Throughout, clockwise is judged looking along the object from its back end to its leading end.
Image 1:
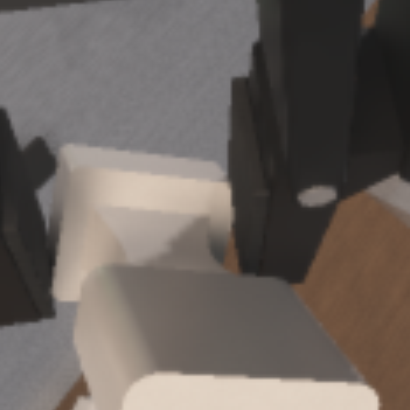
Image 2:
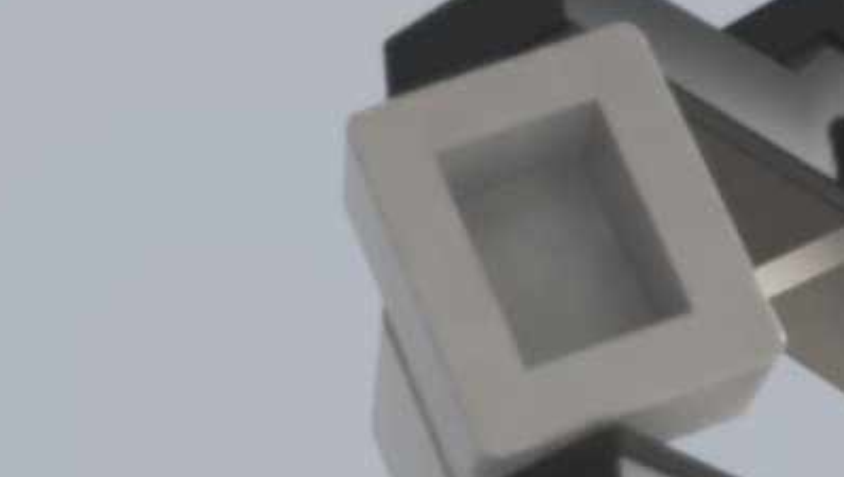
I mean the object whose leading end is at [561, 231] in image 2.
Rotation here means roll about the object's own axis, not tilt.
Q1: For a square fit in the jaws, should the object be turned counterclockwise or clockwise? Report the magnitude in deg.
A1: Counterclockwise, 18 degrees
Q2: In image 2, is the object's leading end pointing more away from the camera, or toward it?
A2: Toward
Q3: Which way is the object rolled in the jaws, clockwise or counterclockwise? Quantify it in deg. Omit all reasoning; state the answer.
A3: Clockwise, 18 degrees
